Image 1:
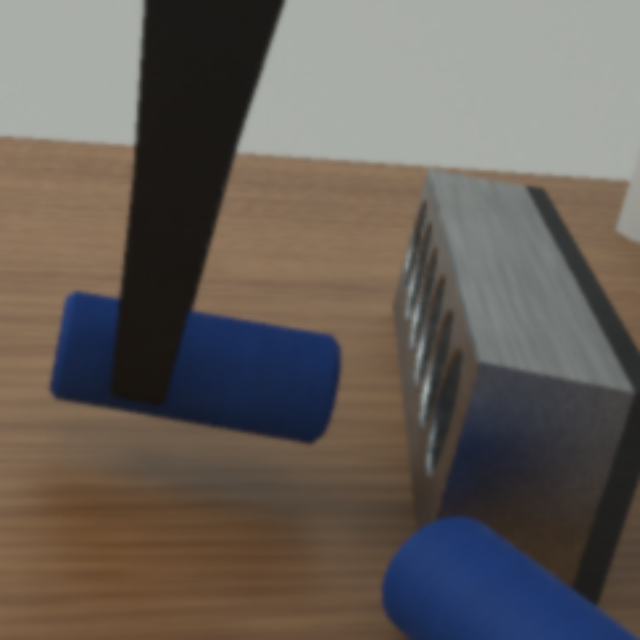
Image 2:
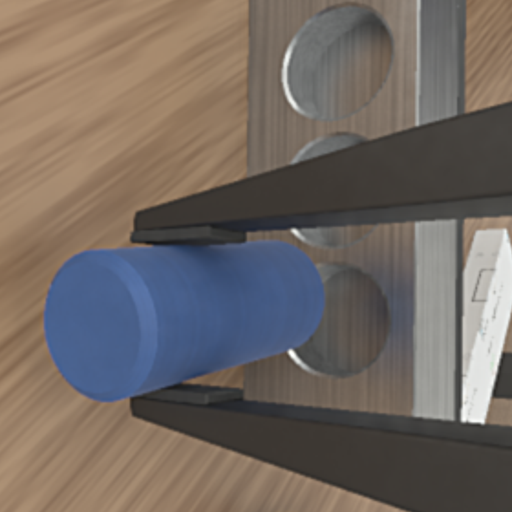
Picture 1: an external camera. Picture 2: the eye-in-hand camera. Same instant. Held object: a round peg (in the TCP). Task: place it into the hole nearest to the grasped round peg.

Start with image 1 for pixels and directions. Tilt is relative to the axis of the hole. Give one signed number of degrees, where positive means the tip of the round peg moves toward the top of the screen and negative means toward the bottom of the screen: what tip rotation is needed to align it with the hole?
-1.9
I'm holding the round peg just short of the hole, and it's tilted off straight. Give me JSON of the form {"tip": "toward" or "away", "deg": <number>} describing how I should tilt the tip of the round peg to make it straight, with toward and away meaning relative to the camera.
{"tip": "toward", "deg": 6.1}
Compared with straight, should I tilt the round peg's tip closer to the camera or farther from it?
Closer to the camera.
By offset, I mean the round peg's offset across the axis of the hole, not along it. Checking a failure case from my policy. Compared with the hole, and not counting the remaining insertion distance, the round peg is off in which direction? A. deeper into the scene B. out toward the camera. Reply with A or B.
A
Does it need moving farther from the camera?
No.
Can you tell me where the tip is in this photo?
[329, 390]
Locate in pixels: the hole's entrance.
[443, 411]
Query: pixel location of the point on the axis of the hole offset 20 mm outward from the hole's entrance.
[357, 393]
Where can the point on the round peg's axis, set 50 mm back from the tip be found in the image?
[122, 355]
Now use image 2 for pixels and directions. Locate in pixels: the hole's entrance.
[332, 319]
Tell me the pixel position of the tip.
[275, 295]
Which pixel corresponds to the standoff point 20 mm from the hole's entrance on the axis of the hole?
[297, 319]
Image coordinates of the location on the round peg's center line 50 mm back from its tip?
[146, 317]
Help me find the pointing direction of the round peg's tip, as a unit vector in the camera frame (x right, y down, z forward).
[0.65, -0.09, 0.75]
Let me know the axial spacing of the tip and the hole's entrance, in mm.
26.0 mm
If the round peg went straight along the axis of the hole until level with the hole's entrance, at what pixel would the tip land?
[323, 298]
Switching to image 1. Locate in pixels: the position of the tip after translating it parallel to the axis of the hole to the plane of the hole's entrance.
[439, 413]
